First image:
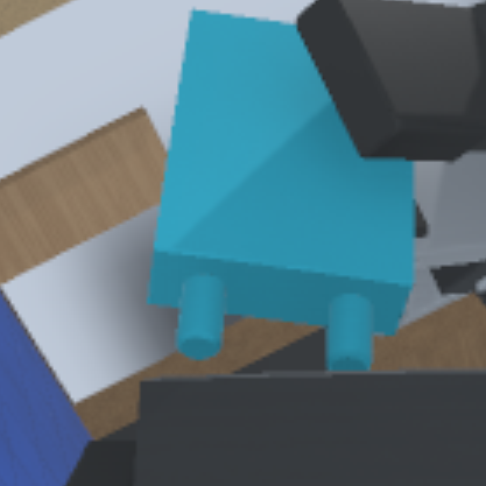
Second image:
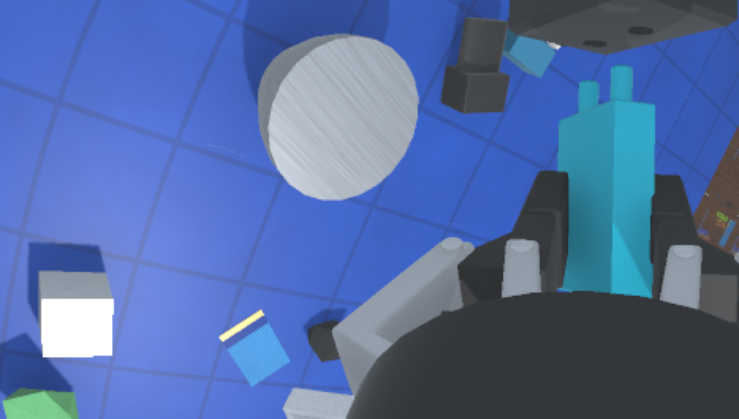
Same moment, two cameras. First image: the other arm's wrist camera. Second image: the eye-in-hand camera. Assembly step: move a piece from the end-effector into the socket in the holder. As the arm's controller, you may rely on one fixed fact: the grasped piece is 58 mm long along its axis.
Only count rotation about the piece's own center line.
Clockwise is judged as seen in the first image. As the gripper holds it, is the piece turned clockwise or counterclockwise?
counterclockwise
